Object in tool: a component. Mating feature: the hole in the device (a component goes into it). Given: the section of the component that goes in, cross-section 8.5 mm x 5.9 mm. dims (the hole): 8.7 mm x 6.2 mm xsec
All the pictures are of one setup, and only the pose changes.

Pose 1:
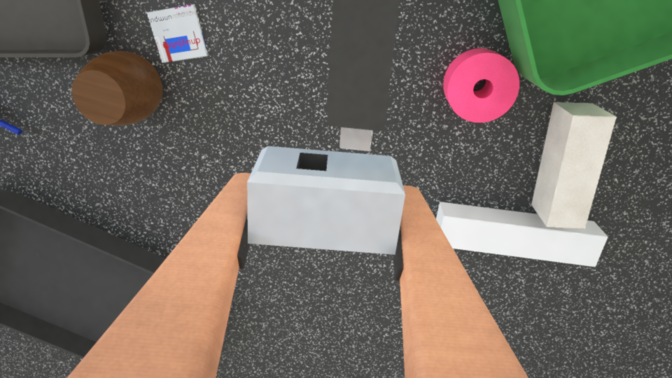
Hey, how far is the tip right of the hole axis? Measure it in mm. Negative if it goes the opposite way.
+8.7
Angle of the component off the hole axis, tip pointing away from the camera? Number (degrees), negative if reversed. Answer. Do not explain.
+1.9
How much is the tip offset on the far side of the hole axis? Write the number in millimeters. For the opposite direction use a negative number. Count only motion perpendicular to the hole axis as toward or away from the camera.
-1.9

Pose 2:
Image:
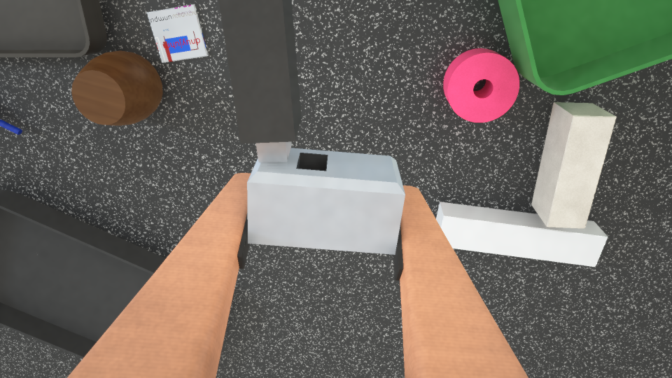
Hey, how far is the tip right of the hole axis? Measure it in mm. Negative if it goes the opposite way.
-7.8
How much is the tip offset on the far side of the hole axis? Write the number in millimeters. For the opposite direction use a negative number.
+1.1

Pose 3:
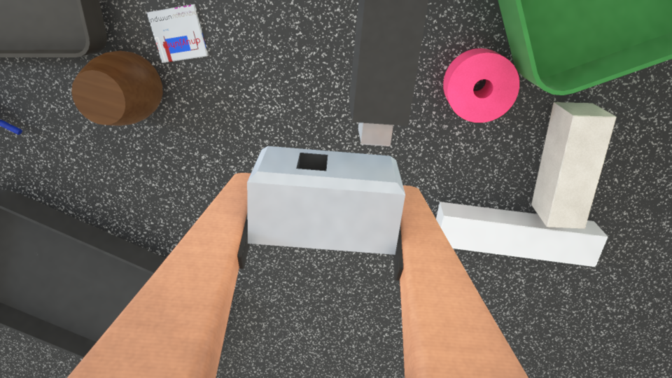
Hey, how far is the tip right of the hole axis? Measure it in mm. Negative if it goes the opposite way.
+12.2
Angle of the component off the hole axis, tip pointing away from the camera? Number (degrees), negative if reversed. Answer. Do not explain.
0.0
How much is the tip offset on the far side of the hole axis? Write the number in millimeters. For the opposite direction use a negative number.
+1.1
